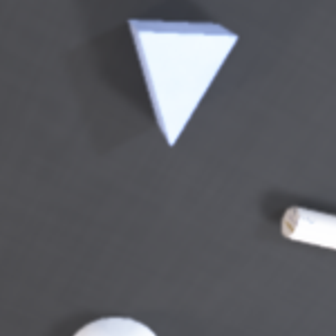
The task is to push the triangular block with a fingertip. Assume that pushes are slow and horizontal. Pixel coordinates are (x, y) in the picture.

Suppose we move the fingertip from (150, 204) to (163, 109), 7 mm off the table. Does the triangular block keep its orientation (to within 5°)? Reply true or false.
true
